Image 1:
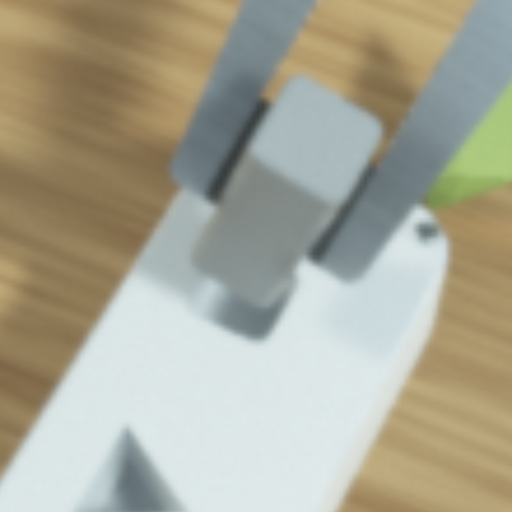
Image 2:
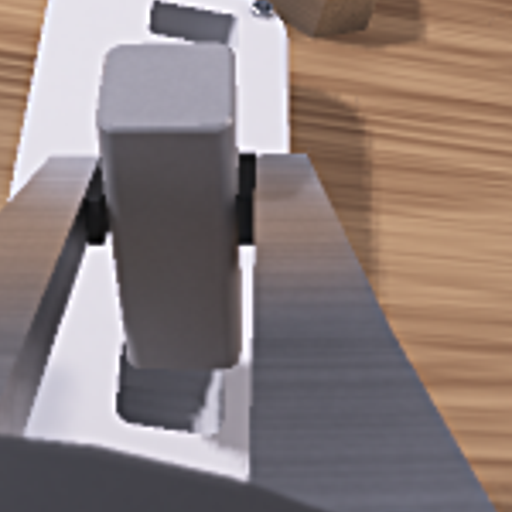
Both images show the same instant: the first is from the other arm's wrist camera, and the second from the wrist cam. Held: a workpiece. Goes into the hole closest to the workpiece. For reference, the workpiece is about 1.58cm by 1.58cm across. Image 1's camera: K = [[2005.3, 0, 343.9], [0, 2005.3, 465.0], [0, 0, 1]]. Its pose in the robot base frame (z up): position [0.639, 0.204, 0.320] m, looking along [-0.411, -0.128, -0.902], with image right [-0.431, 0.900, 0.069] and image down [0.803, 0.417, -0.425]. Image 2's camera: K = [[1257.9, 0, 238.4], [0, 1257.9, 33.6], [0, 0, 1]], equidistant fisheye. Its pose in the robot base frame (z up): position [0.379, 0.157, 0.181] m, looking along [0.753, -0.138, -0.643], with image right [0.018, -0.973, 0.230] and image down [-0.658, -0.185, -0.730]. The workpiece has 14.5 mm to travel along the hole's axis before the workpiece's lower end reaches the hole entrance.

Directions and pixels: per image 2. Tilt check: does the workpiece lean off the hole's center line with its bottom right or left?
right

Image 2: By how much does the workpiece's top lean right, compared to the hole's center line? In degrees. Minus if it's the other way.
-15

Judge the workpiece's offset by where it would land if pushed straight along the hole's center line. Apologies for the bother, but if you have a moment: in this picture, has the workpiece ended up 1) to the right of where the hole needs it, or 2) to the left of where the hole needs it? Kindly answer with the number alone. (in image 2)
2

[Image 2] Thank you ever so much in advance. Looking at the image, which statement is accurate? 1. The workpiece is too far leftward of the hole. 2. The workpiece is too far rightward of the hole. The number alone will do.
1
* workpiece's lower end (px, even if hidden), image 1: [247, 251]
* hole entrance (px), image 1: [242, 291]
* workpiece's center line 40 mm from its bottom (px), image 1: [309, 151]
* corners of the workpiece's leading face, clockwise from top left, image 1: [229, 193], [306, 239], [265, 310], [187, 263]
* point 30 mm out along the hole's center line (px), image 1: [247, 195]
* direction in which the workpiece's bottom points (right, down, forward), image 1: [-0.27, 0.26, 0.93]
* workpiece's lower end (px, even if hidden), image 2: [185, 327]
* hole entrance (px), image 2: [171, 384]
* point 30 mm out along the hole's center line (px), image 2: [214, 264]
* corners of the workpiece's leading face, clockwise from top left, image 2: [137, 287], [238, 287], [237, 368], [129, 368]
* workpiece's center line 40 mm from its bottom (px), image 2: [169, 114]
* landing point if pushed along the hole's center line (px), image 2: [166, 381]
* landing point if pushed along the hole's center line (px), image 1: [245, 295]
